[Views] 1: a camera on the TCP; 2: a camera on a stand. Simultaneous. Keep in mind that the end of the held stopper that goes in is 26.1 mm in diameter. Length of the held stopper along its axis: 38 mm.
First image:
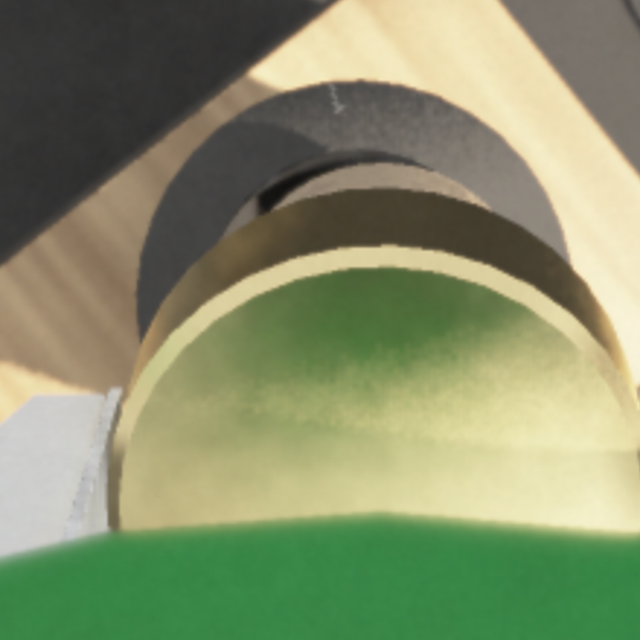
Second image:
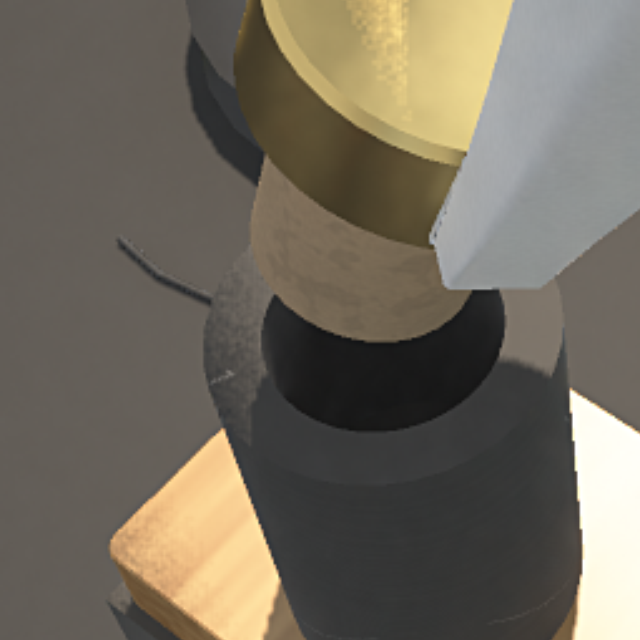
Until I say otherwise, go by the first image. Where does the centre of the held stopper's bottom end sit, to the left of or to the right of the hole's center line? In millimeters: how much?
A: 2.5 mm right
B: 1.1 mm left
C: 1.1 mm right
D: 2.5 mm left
C

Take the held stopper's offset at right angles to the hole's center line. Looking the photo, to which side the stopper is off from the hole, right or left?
Right

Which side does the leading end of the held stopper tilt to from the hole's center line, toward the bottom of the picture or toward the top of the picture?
Up

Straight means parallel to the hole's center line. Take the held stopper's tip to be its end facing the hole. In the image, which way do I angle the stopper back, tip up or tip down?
Tip down

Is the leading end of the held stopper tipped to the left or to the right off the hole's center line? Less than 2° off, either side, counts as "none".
Right

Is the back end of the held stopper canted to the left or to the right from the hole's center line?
Left

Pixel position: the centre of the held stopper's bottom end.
[382, 301]

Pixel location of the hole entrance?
[357, 298]

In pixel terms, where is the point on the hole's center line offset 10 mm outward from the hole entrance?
[365, 299]

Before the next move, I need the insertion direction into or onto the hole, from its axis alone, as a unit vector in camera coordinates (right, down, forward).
[-0.09, 0.09, 0.99]

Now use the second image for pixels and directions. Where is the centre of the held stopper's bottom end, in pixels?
[365, 243]

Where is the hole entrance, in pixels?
[383, 327]

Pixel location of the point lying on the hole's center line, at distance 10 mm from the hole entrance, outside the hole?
[371, 273]

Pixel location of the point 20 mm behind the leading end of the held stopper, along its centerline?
[414, 125]

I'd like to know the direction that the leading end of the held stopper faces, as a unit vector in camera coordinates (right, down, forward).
[-0.35, 0.57, 0.74]

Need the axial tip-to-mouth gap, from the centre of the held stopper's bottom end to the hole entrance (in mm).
13.9

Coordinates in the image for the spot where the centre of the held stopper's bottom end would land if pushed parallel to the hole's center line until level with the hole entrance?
[382, 319]

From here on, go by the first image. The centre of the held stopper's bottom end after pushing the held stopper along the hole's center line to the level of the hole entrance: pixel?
[369, 298]

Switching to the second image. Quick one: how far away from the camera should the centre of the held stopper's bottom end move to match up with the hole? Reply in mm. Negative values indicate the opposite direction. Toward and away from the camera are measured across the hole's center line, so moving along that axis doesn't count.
-1.1

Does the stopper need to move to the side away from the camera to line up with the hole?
No
